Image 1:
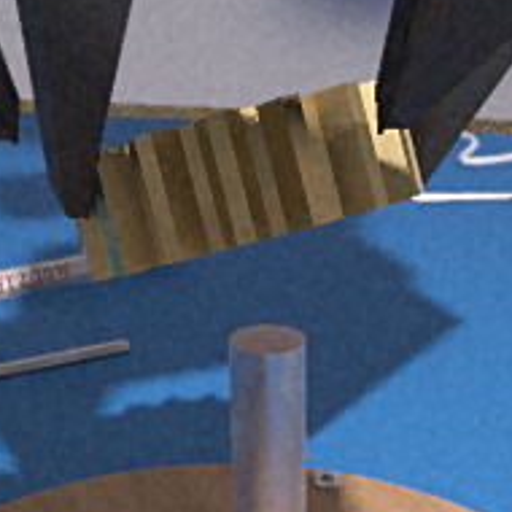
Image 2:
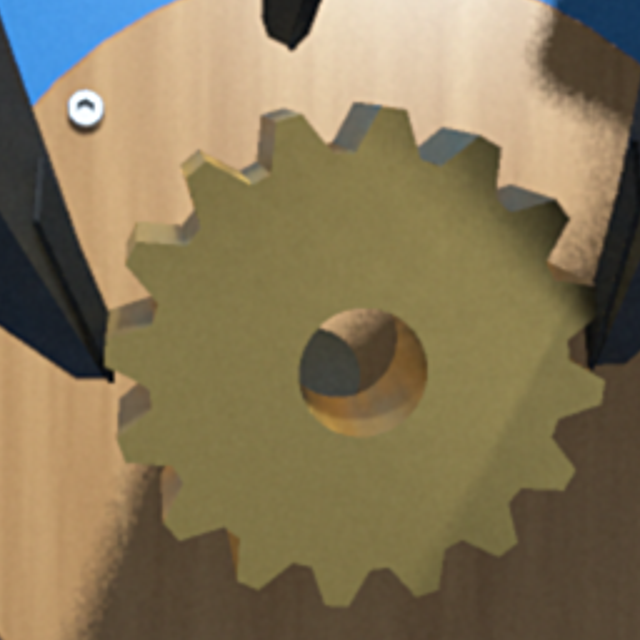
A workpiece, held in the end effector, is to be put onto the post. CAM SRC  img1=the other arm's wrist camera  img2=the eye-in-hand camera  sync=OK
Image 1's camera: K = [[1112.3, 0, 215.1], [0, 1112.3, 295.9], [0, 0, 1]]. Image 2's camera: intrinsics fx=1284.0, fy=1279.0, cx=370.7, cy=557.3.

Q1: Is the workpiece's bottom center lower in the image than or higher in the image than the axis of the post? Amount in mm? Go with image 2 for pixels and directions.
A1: higher, 1.7 mm
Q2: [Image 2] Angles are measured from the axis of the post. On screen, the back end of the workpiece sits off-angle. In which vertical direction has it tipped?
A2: Down
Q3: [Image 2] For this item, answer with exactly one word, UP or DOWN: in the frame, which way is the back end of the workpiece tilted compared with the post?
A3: DOWN
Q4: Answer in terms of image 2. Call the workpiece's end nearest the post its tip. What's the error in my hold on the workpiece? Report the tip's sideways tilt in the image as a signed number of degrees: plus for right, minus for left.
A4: -6°
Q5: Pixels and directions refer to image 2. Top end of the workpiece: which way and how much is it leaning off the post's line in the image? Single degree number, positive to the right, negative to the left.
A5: 6°
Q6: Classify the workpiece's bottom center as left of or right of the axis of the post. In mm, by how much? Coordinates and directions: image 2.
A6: right, 2.7 mm
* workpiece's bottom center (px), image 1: x=255, y=238
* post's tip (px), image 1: x=267, y=339
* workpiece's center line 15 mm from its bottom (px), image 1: x=231, y=144
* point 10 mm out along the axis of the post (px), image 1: x=266, y=281
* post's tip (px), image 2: x=312, y=375
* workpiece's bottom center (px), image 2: x=339, y=340
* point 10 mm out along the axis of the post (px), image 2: x=314, y=364
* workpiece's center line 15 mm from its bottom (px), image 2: x=359, y=368
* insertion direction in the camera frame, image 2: [-0.08, -0.01, 1.00]
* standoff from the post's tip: 18.0 mm
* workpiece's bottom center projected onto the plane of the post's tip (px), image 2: x=332, y=362
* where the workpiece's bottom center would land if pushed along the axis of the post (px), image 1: x=257, y=345
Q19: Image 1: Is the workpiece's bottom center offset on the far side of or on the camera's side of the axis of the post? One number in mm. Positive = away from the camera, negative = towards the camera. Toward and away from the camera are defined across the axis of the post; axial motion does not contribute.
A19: -2.7
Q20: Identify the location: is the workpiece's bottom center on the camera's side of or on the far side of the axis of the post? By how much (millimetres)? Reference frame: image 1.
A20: camera's side, 2.7 mm
